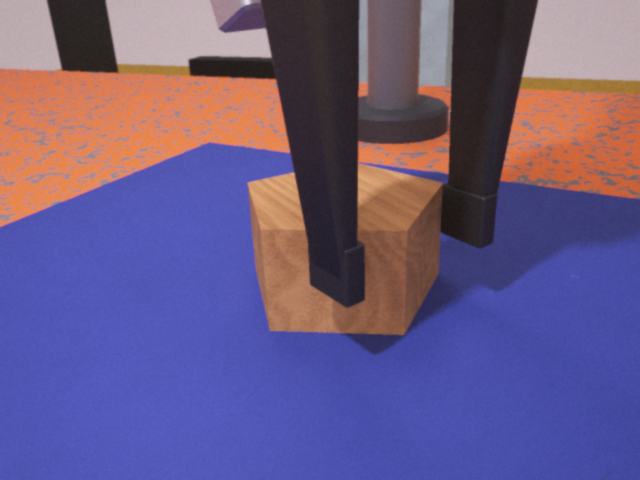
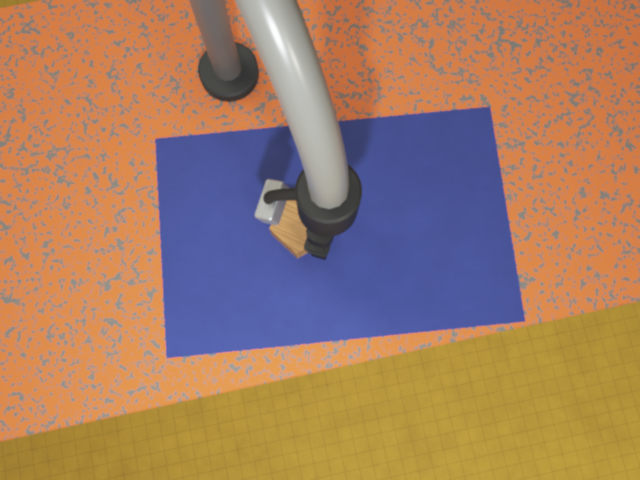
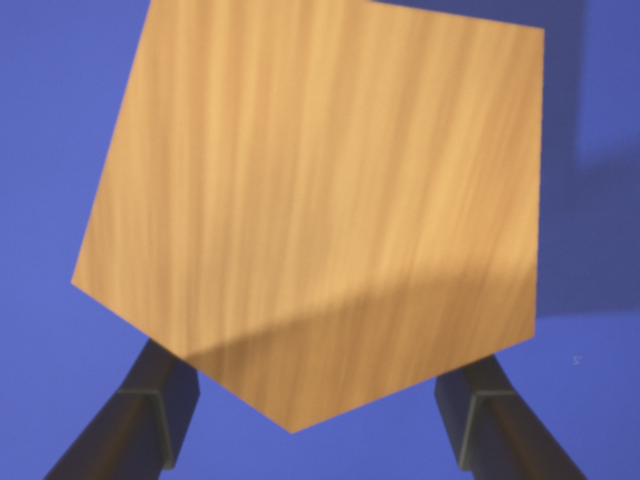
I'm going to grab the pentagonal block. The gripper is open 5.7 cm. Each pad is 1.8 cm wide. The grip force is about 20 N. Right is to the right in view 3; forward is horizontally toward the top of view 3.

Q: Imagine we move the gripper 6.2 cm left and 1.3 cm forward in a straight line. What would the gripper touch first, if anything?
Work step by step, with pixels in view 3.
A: Path of the gripper's tip: (317, 362) to (41, 317)
Height above the table: 2.7 cm to 2.7 cm
After 0.6 cm, a finger hits the pentagonal block at (440, 372).
Answer: The pentagonal block
